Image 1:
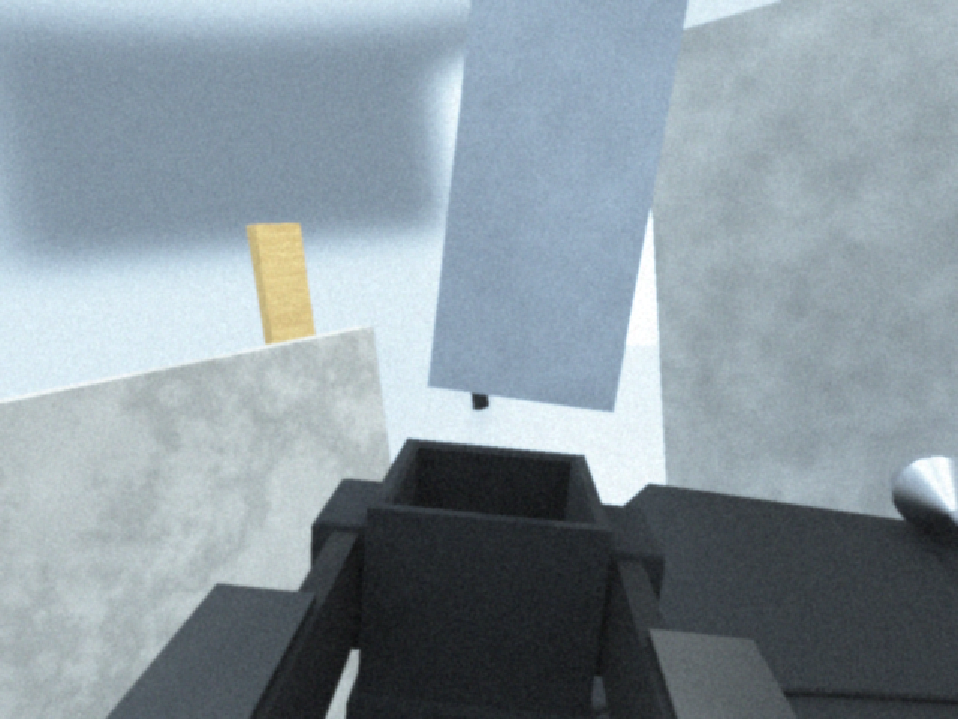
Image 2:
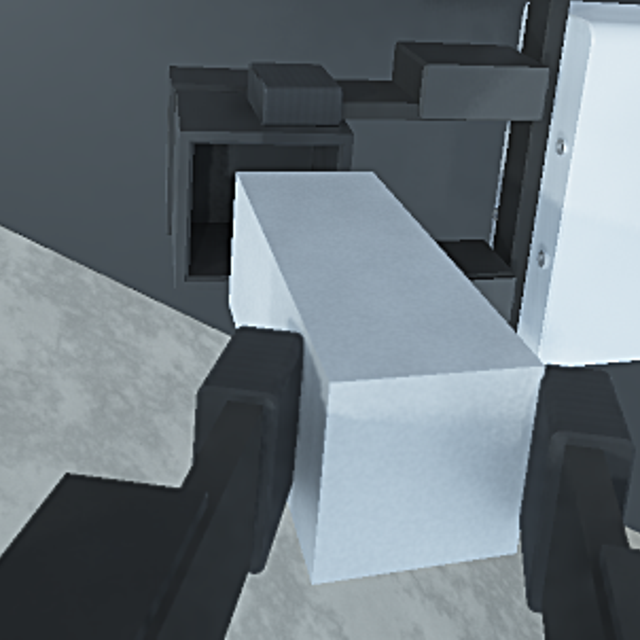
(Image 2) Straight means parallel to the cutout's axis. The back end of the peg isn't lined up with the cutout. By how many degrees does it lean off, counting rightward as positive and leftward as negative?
+4°
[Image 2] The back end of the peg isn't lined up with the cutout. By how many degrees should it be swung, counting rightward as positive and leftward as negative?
-4°
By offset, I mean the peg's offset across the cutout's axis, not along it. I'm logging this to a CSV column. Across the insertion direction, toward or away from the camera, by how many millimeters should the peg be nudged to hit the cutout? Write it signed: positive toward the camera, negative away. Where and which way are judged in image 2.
-1
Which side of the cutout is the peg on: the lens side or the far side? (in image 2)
the lens side
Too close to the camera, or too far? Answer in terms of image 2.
Too close.
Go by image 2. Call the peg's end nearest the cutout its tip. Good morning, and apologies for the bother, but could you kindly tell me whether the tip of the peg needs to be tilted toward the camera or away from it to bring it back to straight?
Toward
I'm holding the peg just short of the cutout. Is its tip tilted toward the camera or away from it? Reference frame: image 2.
Away from the camera.
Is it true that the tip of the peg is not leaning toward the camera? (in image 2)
Yes
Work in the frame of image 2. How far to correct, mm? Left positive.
7 mm
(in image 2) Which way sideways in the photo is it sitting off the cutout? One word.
right
